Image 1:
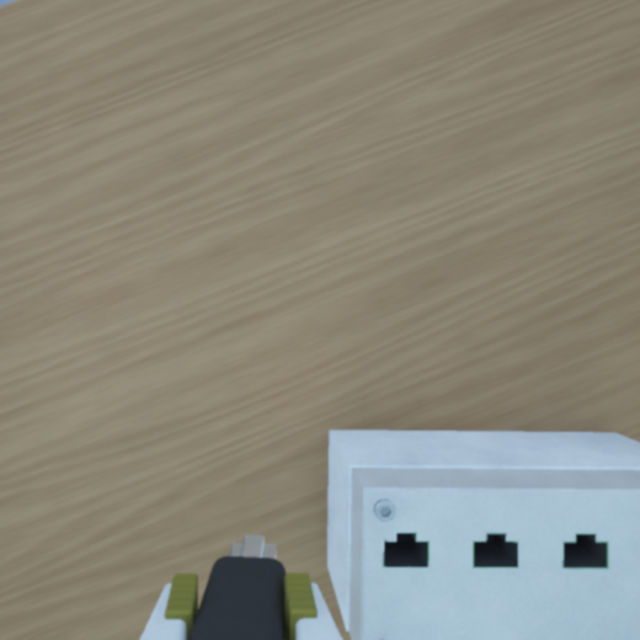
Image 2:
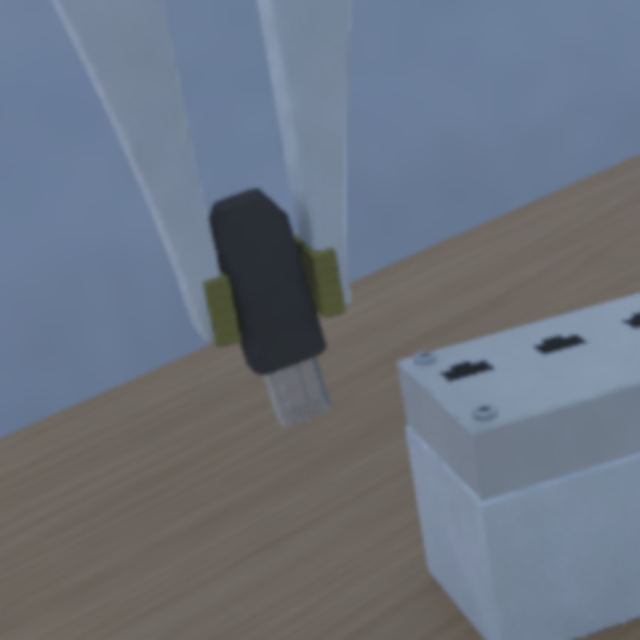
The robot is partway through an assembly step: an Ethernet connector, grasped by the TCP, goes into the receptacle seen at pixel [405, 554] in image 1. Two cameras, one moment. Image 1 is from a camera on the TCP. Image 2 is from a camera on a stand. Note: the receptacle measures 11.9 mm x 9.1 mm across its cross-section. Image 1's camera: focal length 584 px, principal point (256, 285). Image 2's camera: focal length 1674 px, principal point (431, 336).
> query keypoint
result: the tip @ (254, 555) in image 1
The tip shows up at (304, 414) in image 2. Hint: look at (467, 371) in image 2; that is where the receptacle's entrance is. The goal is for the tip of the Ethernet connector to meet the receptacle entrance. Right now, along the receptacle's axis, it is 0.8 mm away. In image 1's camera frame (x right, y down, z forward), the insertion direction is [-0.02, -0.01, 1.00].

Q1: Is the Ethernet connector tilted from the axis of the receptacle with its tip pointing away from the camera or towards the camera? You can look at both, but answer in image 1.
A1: away

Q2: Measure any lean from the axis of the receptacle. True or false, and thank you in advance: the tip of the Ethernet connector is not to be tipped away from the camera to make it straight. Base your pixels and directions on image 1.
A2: True

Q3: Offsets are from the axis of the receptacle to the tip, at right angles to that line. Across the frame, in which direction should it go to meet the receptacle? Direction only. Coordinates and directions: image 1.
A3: right

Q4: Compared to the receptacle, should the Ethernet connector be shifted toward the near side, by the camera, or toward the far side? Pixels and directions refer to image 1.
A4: Toward the far side, 13 mm.

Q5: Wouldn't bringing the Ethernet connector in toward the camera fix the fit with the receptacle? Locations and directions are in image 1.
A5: No

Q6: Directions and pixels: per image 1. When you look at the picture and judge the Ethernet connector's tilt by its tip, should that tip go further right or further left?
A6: The tip should go further left.

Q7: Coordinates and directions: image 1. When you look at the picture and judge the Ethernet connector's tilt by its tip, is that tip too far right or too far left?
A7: The tip is too far right.
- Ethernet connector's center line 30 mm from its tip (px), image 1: (242, 620)
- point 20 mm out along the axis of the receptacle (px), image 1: (430, 594)
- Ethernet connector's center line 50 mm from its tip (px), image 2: (242, 212)
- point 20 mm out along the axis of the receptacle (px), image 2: (455, 291)
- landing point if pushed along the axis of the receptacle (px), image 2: (305, 417)
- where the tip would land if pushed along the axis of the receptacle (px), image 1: (254, 554)

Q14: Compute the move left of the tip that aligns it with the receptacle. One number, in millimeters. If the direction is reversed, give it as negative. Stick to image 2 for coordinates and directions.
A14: -39
